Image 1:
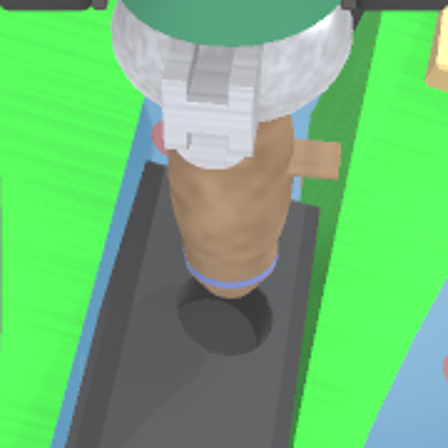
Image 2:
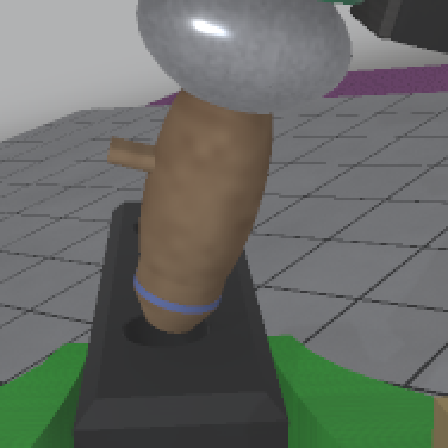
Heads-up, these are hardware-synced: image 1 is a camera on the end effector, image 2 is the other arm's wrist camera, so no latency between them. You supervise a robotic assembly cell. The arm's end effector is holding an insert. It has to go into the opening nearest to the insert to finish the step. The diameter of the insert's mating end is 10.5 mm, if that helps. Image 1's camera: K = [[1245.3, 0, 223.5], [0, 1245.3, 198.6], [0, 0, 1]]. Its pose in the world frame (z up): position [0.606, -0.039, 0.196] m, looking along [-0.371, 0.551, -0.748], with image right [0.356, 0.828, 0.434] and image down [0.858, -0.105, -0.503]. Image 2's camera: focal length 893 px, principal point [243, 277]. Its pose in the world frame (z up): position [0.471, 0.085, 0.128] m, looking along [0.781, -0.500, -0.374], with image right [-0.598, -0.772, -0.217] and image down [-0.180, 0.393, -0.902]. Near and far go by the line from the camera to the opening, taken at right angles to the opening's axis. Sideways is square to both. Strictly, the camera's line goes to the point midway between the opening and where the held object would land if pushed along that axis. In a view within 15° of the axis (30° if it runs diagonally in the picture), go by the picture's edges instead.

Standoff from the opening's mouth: 2.5 mm
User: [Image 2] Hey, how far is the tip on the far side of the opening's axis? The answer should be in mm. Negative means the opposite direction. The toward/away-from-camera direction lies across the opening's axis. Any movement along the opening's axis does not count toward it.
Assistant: -3.0
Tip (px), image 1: [230, 278]
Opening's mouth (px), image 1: [225, 311]
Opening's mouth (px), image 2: [166, 327]
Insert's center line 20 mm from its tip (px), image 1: [231, 150]
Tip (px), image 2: [169, 319]
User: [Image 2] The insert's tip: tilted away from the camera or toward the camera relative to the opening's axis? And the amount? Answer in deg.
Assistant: 8° away
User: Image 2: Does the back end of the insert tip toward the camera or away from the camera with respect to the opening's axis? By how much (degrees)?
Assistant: 8° toward
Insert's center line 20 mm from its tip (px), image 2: [208, 170]
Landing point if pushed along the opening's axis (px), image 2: [170, 337]
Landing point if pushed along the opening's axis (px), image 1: [225, 289]
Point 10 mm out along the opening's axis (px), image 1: [246, 266]
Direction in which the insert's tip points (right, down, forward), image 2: [-0.26, 0.86, 0.45]
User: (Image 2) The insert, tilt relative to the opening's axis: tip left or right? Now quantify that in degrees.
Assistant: 15° left
